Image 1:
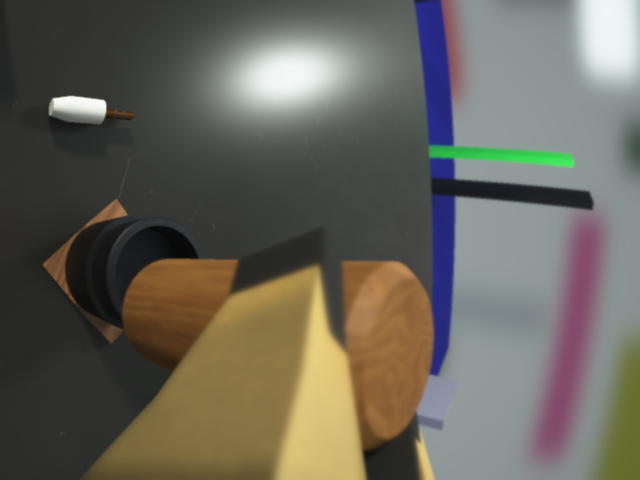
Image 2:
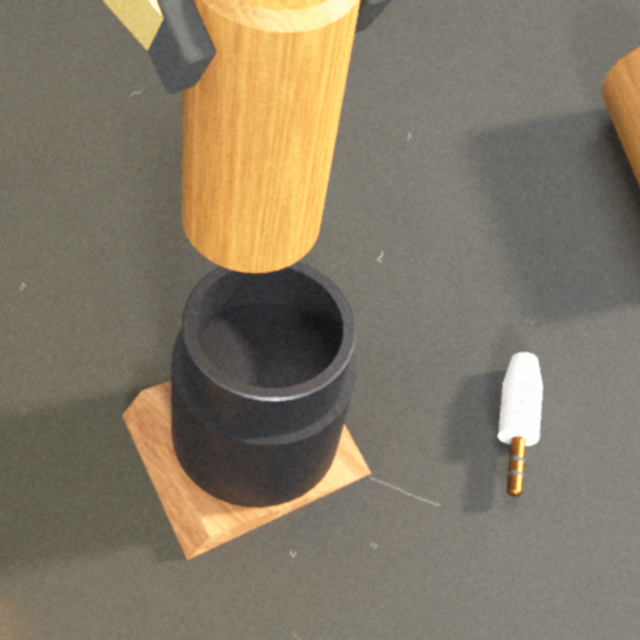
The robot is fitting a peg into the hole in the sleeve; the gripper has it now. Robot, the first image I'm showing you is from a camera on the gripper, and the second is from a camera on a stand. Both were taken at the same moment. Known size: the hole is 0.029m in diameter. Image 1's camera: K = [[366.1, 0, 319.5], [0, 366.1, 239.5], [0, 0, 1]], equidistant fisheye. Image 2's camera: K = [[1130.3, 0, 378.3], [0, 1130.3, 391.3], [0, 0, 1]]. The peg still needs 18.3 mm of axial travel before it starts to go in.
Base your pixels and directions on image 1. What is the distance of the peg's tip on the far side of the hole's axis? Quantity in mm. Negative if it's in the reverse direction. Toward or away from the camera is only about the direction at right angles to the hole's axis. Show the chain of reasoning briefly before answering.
Image 1: leading end at (167, 312), hole at (160, 275)
Image 2: leading end at (250, 223), hole at (270, 324)
Let g be the gap along the axis, d the offset away from image 1's camera, and s the offset downward in image 1
s ≈ 9.1 mm
In image 1 it looks 2.3 mm out along the axis: 0.47 g + 0.88 d - 0.08 s = 2.3
In image 2 it looks 18.0 mm out along the axis: 0.56 g - 0.77 d + 0.31 s = 18.0
Solving: g = 18.4 mm, d = -6.4 mm
Answer: -6.4
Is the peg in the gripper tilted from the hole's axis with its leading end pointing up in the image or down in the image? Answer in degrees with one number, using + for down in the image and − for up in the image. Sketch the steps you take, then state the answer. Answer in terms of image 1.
Leading end at (167, 312)
50 mm back along its center line: (345, 350)
If it were straight, that would be at (345, 350)
The difference has a component of 0.5 px up in the image
At about 6.92 px/mm, that's 0.5 / 6.92 = 0.1 mm
Its back end leans asin(0.1 / 50) = 0° that way
Answer: 0
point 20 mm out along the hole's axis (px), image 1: (198, 279)
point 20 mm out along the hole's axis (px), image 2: (278, 262)
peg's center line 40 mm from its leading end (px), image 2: (265, 60)
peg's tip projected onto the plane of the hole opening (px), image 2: (245, 282)
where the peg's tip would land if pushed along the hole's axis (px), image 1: (136, 303)
